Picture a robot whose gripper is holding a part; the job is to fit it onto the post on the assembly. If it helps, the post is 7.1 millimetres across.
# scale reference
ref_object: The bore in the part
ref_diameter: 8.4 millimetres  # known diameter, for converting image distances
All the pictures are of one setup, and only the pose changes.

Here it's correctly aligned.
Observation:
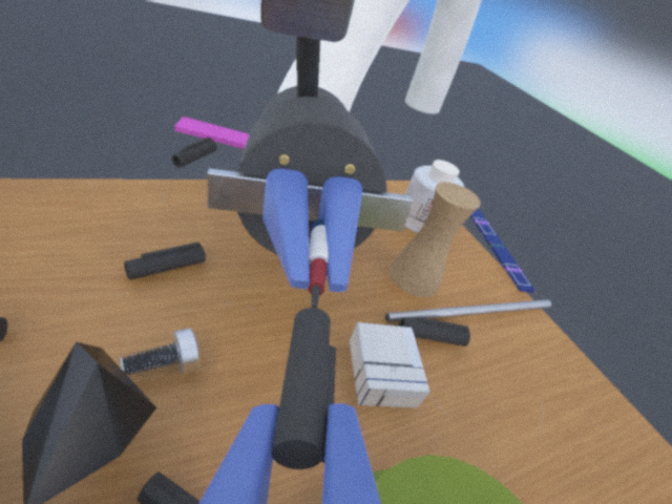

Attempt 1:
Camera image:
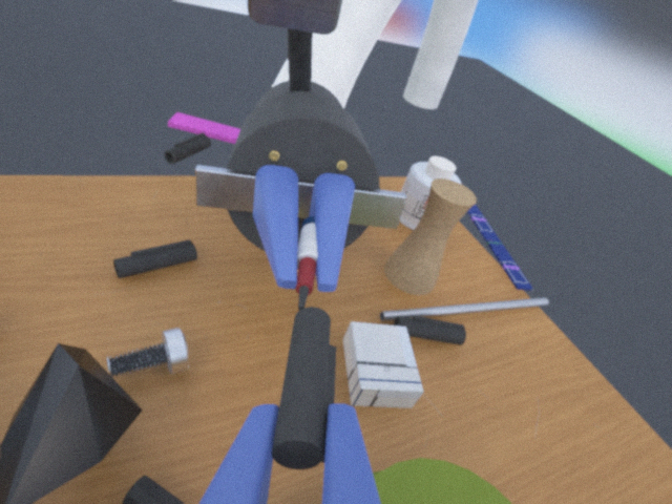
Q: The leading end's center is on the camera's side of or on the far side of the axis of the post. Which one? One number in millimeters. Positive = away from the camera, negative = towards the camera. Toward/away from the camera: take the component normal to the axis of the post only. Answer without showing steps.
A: +1.4
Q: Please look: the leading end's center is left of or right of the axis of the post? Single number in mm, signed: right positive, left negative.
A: +4.4

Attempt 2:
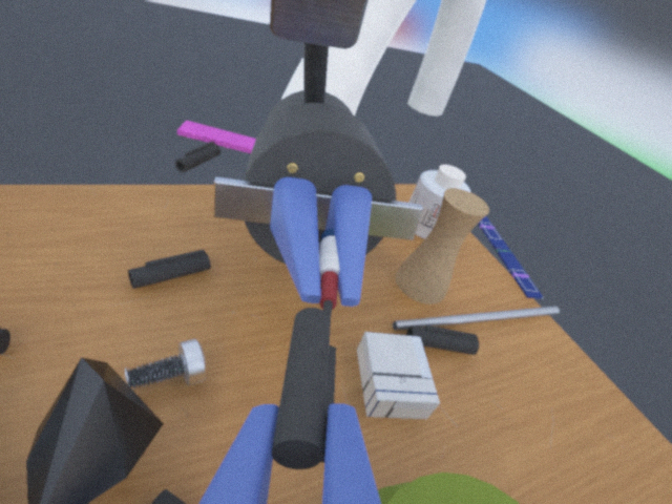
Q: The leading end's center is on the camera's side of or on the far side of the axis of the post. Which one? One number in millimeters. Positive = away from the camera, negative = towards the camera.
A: -1.7
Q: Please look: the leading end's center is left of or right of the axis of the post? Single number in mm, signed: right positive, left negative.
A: -4.9

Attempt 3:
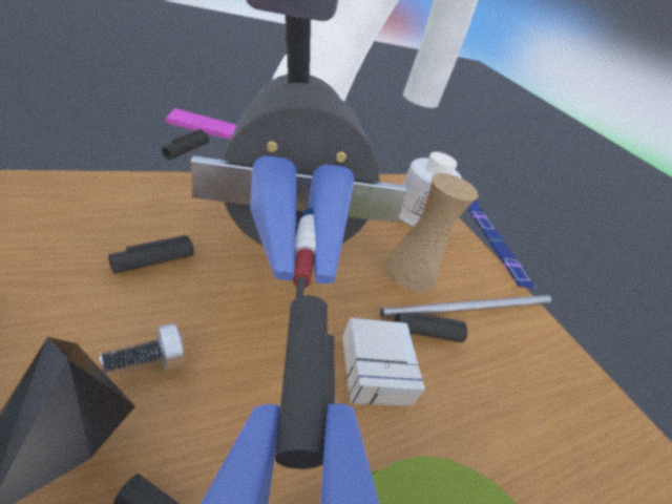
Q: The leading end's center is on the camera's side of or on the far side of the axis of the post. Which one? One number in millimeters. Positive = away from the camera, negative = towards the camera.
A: +0.6
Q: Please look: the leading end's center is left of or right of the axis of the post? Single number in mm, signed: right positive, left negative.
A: +3.8

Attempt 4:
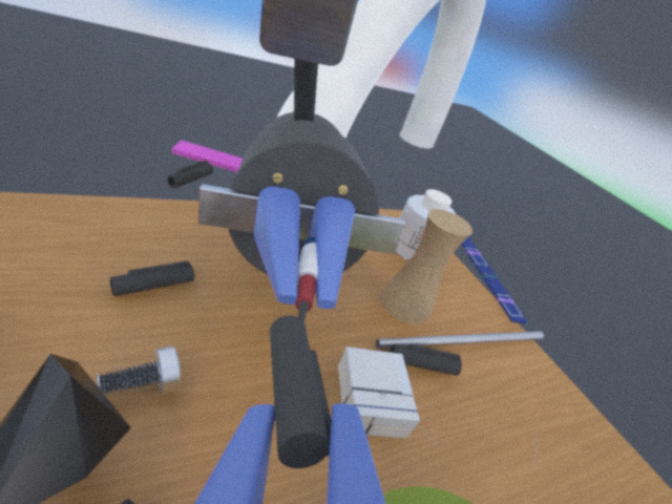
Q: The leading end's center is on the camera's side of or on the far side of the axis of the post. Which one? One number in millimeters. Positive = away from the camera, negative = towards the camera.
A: +2.7
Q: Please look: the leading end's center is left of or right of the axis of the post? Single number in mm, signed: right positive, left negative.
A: -3.9

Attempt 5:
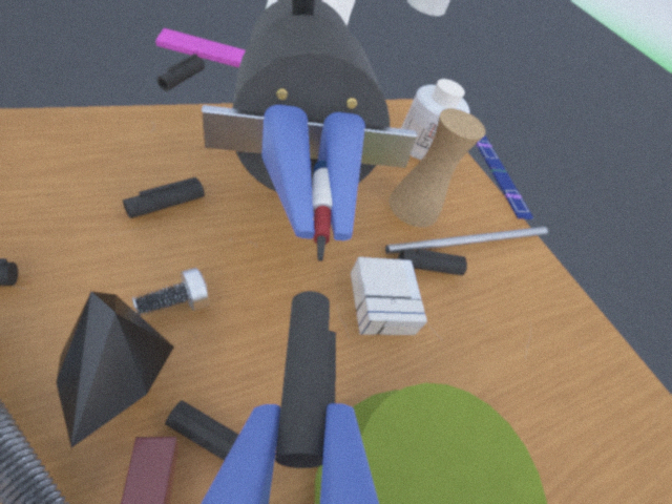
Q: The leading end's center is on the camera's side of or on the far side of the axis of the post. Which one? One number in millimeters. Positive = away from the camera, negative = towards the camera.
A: -1.1
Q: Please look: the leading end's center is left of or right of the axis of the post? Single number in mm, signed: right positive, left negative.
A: -2.3

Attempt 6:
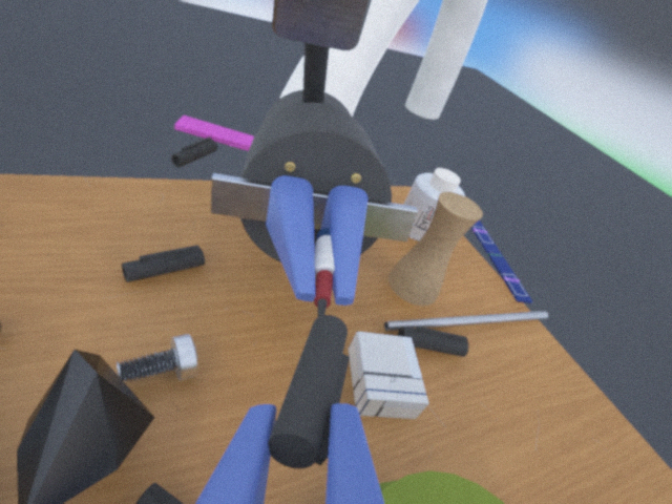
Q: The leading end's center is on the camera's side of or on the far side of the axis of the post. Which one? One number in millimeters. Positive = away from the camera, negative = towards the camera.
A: 0.0
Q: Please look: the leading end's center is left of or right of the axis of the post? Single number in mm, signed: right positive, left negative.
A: +3.5
